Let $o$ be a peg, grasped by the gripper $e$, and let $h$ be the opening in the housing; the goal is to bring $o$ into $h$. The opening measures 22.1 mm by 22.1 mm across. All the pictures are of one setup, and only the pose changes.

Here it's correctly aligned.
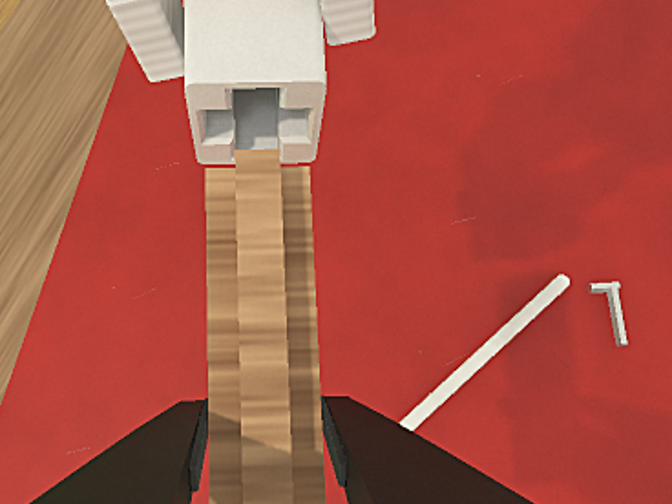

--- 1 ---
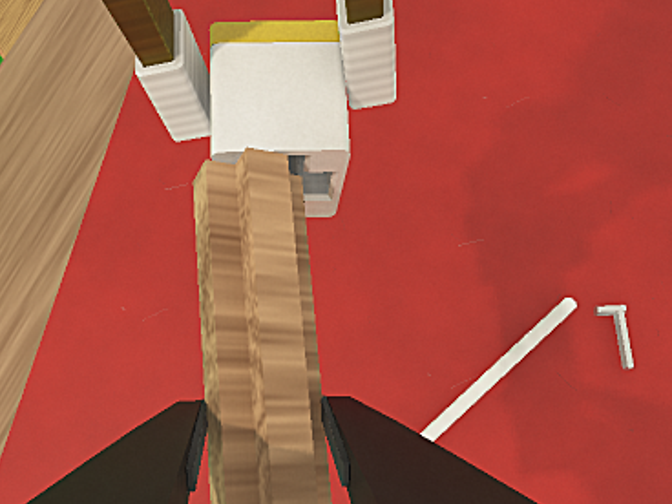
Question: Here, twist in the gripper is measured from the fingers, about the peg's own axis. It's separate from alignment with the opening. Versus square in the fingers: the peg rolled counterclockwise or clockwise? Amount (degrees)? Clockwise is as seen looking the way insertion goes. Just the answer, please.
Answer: clockwise, 23°

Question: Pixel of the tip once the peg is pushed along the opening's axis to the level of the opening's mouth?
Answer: (247, 176)

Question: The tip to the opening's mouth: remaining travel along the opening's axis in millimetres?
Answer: 0.6 mm

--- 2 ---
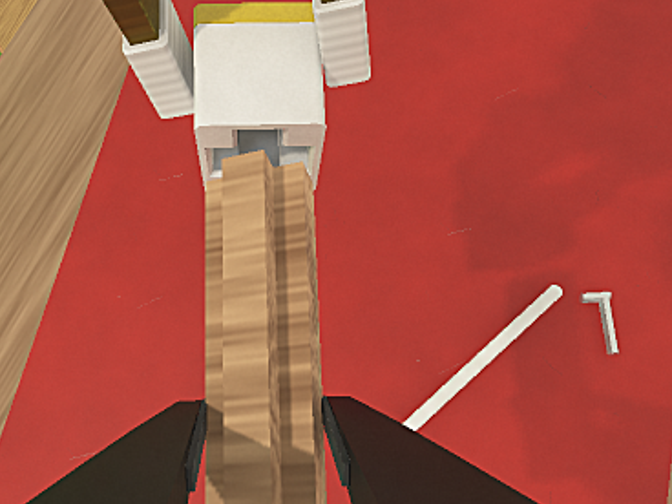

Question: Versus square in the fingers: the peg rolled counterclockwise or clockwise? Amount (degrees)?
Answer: counterclockwise, 19°

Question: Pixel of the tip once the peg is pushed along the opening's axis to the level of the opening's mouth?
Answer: (258, 139)

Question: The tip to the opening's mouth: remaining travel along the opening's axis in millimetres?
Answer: 10.1 mm

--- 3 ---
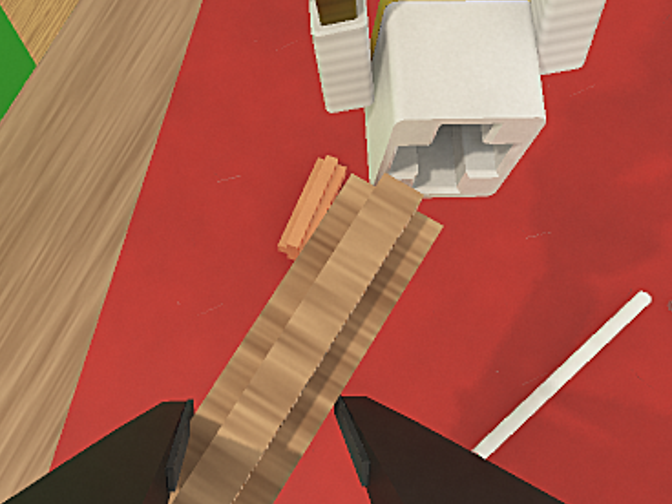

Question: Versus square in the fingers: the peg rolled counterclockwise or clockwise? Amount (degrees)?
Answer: 0°

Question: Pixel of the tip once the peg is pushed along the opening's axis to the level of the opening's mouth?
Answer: (390, 179)

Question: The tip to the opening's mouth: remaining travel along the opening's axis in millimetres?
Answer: 6.8 mm

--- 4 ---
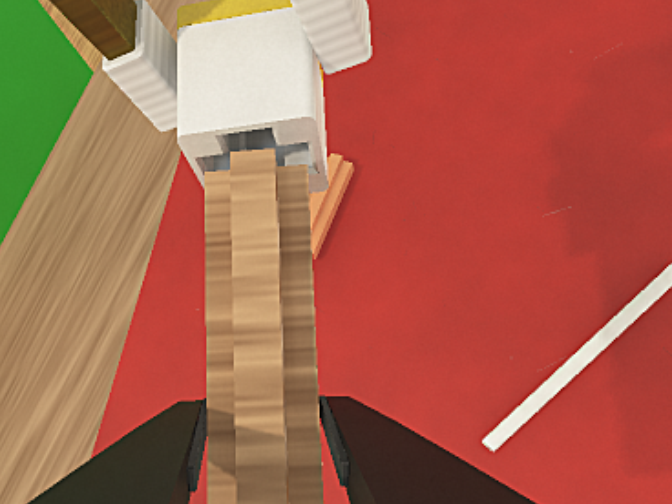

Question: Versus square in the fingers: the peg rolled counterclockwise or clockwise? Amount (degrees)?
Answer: counterclockwise, 6°

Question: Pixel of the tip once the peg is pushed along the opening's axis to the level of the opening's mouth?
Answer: (257, 164)

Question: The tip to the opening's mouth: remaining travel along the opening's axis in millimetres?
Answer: 3.5 mm

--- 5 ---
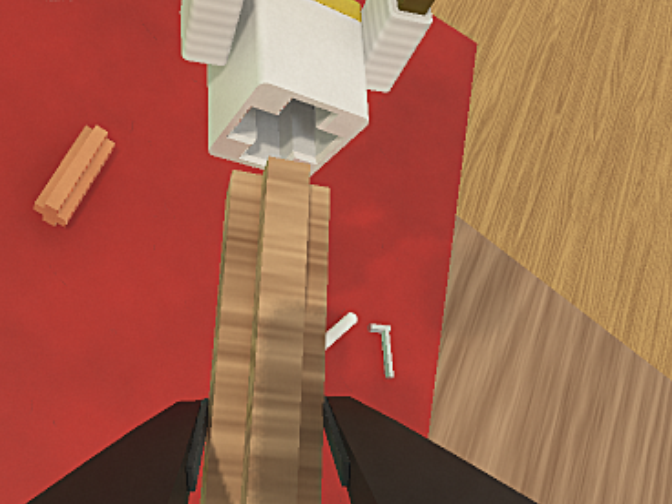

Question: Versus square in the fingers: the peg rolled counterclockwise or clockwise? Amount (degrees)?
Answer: clockwise, 12°

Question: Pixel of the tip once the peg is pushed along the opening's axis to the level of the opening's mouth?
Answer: (275, 129)

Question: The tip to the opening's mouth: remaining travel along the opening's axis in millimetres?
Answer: 14.7 mm

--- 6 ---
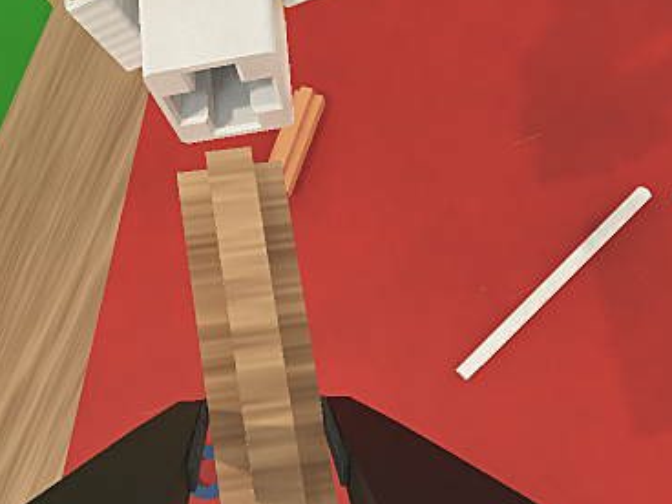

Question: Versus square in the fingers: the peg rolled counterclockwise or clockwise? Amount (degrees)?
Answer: clockwise, 1°

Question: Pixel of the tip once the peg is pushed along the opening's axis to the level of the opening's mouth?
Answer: (223, 89)

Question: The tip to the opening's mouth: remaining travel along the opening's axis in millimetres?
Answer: 19.4 mm
